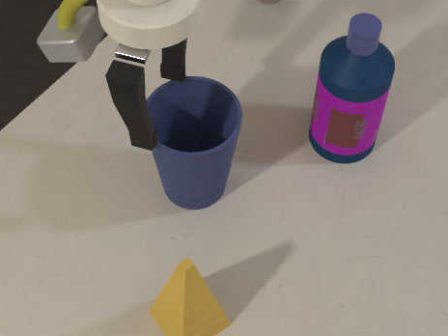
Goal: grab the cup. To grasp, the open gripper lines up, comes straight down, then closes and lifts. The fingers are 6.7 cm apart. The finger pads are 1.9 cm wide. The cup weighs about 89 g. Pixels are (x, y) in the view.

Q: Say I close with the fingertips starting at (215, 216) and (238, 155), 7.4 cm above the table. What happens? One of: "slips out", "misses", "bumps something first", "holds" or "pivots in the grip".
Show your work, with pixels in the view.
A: Way in: a finger hits the cup at (238, 130).
Answer: bumps something first
